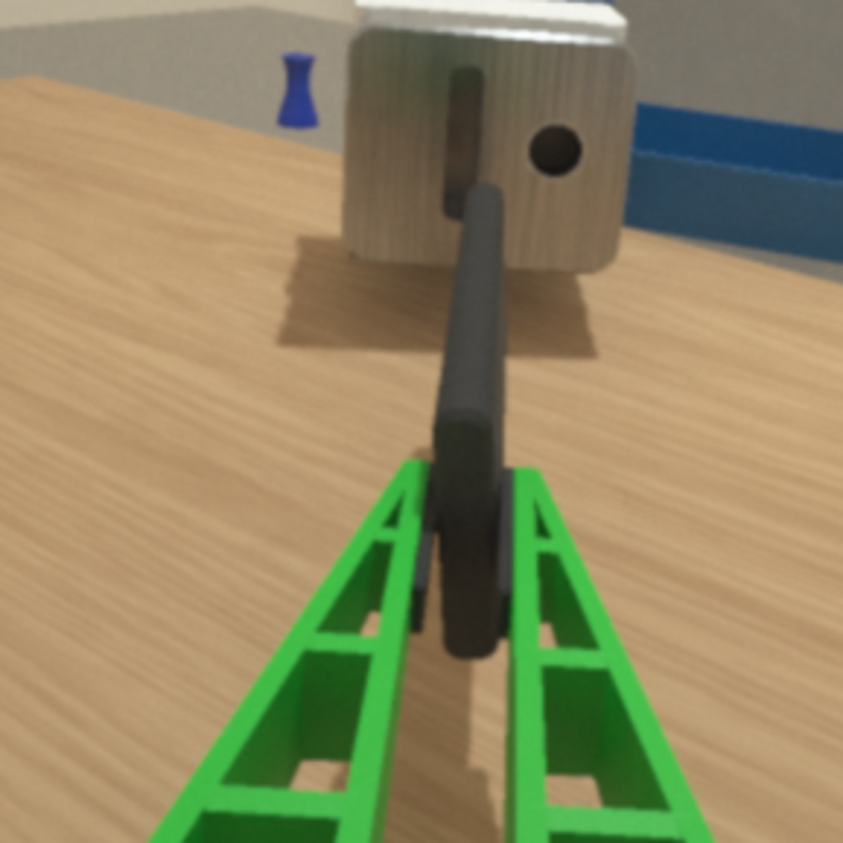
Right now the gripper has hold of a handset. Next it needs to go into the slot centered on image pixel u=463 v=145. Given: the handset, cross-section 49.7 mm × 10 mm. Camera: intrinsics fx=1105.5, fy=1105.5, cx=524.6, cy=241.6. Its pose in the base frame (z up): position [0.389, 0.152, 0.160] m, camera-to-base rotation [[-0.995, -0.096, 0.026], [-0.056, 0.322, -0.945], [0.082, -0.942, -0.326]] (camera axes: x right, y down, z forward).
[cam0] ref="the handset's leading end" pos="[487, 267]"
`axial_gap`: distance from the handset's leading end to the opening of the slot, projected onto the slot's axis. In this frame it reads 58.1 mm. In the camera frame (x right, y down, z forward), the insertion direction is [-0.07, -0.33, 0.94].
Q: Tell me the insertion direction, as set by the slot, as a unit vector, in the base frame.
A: [0.13, -0.99, 0.00]
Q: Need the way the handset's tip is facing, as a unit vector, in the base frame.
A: [0.06, -1.00, 0.01]
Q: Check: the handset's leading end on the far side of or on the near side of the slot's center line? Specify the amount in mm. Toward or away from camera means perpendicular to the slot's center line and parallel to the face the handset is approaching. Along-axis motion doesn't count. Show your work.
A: Tip at [487, 267], slot at [463, 145]
Gap along the axis ≈ 58.1 mm
Pushed straight in, it lands at [480, 204]
Its miss has a component of 60.8 px to the far side
Scale that way ≈ 2.99 px/mm
Offset = 60.8 / 2.99 = 20.3 mm
So: 20.3 mm to the far side
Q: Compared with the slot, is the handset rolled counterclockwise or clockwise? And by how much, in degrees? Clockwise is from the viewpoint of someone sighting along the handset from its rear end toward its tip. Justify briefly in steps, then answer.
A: Across its tip, its midline runs from [474, 268] to [500, 267]
Matched to the slot, that would run from [474, 266] to [500, 268]
So it's rolled about 6° counterclockwise
So: 6° counterclockwise
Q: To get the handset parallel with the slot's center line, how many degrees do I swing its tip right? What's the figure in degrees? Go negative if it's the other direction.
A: -4
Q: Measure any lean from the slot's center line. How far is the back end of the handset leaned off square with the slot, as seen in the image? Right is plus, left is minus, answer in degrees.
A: -4°
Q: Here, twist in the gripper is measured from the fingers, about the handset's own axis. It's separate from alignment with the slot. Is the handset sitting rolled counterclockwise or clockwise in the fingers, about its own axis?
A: counterclockwise
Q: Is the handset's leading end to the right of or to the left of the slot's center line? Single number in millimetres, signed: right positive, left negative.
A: 3.9
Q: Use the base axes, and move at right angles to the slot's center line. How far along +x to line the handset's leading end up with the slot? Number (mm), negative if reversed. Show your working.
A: Move right ≈ -3.9 mm, along [-0.98, -0.12, 0.15]
Move to the far side ≈ -20.3 mm, along [-0.15, -0.02, -0.99]
x: -3.9 × -0.98 + -20.3 × -0.15 = 6.9 mm
So: 6.9
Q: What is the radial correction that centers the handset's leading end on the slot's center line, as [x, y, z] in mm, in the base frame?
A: [6.9, 0.9, 19.5]
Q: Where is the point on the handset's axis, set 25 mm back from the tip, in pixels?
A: [484, 303]
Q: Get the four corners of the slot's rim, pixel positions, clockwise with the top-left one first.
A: [450, 64], [486, 66], [475, 222], [440, 220]
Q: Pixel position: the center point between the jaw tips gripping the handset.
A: [470, 485]
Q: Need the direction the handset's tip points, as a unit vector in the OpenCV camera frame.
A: [0.00, -0.34, 0.94]
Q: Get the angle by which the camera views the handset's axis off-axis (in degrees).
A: 21
